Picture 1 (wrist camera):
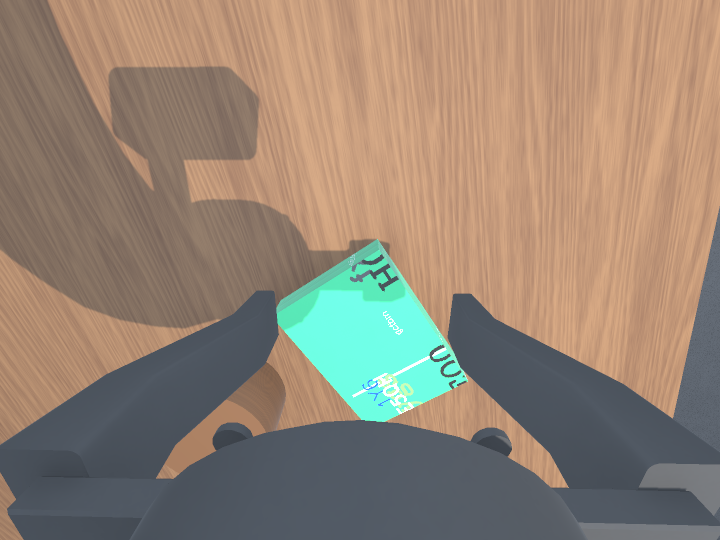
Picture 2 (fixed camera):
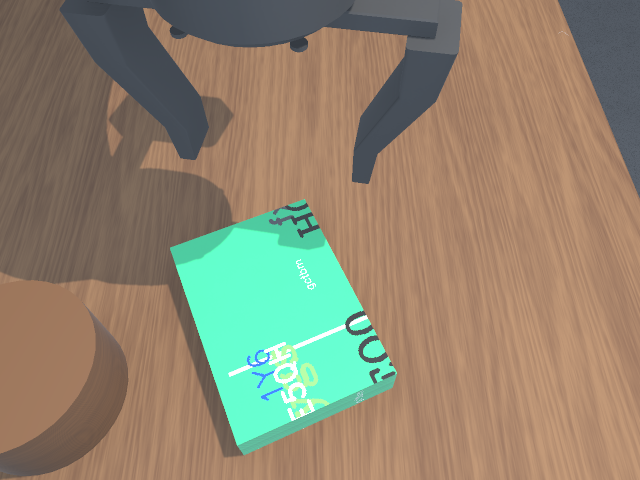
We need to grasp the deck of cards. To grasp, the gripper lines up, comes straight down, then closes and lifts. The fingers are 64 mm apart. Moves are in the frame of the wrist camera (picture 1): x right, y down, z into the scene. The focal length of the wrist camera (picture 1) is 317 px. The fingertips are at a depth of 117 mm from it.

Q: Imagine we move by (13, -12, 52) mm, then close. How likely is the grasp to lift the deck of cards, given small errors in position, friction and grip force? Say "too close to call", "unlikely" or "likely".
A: unlikely
